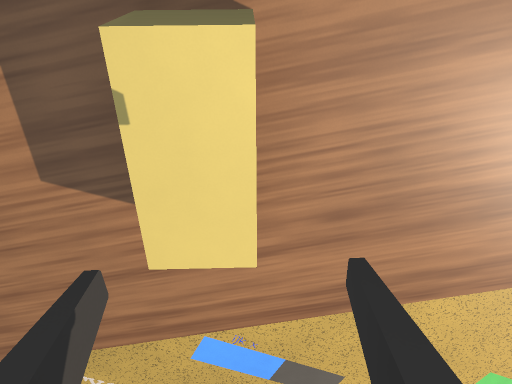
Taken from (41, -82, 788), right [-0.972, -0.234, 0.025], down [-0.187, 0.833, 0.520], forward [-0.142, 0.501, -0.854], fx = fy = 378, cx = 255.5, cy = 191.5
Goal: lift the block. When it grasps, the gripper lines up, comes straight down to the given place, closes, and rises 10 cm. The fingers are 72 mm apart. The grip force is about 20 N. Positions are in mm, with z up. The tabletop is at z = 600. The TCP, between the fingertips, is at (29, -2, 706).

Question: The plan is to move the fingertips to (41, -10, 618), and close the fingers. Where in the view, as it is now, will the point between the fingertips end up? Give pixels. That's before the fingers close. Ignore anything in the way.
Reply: (213, 130)

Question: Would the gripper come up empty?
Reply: No
